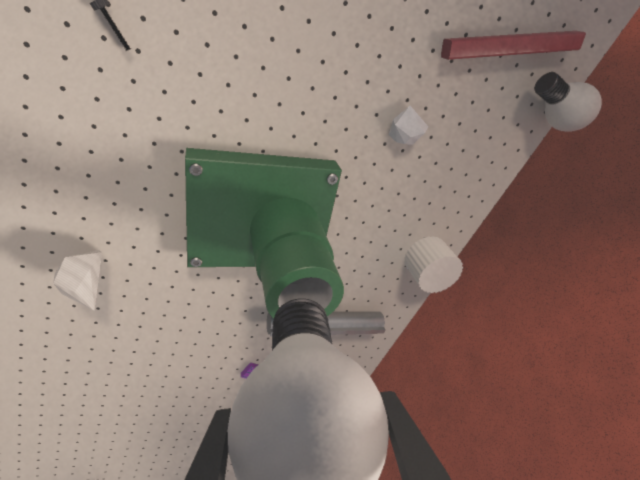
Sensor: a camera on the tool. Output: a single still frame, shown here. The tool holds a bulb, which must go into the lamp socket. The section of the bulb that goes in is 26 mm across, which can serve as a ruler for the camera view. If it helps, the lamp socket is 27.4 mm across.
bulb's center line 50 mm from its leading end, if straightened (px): [327, 423]
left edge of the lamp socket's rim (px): [279, 306]
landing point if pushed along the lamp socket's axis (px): [295, 302]
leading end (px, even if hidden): [300, 320]
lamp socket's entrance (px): [305, 298]
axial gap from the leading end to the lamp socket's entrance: 12 mm
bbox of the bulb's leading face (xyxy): [275, 298, 325, 340]
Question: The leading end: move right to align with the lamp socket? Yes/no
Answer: yes
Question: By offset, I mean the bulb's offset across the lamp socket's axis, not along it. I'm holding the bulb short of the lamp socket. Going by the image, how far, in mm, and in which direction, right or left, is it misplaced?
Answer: 5 mm, left
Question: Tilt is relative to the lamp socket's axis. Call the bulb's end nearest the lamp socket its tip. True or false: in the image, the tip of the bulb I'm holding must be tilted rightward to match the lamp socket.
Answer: False
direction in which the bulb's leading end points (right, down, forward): [-0.10, -0.41, 0.91]
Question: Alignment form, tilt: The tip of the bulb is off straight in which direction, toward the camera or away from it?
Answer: The tip is off straight by 13° away from the camera.
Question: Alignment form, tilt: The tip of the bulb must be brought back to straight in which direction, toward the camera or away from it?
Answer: The tip must be brought back 13° toward the camera.
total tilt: 14°
